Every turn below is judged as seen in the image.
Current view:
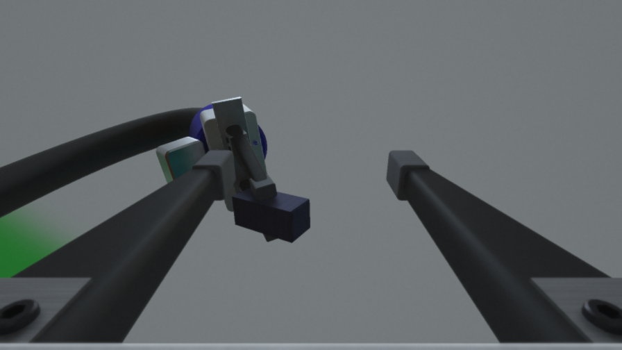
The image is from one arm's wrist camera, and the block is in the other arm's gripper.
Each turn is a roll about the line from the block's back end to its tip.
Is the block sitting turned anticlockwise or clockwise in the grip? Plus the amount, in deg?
Clockwise, 9°

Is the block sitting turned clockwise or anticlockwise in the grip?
Clockwise
